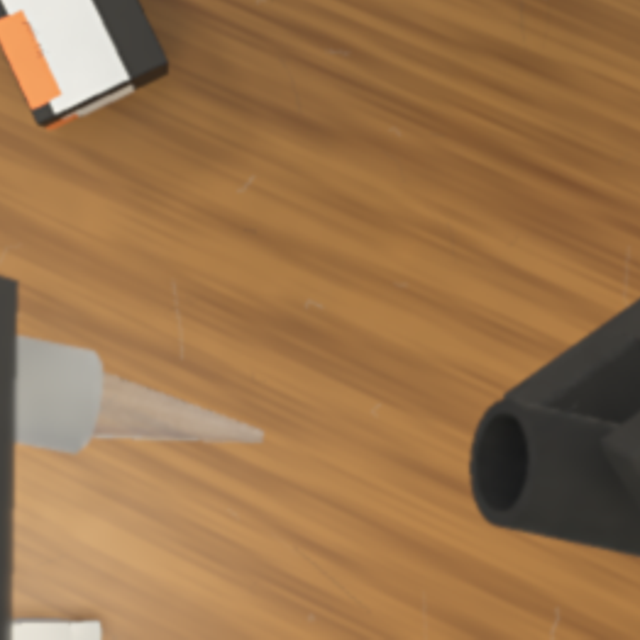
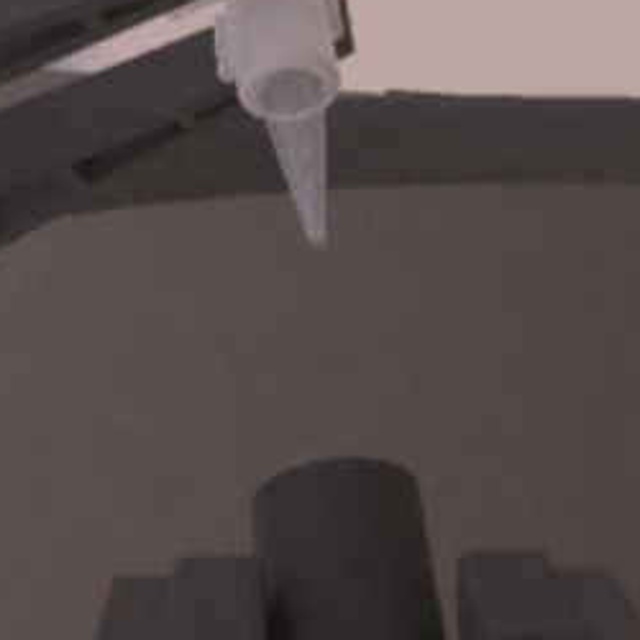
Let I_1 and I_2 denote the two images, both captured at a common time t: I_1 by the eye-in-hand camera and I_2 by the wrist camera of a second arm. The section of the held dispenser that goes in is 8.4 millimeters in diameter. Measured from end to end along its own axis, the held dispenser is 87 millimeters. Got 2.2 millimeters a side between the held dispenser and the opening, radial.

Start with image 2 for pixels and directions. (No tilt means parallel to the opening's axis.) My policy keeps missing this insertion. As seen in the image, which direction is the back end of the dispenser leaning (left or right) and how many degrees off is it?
Left, 1.7 degrees
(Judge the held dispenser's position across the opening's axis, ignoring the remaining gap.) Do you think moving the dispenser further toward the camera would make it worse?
No
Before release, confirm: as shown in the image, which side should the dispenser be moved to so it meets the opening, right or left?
Left
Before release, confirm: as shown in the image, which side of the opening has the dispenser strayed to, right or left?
Right
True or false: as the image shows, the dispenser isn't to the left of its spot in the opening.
True
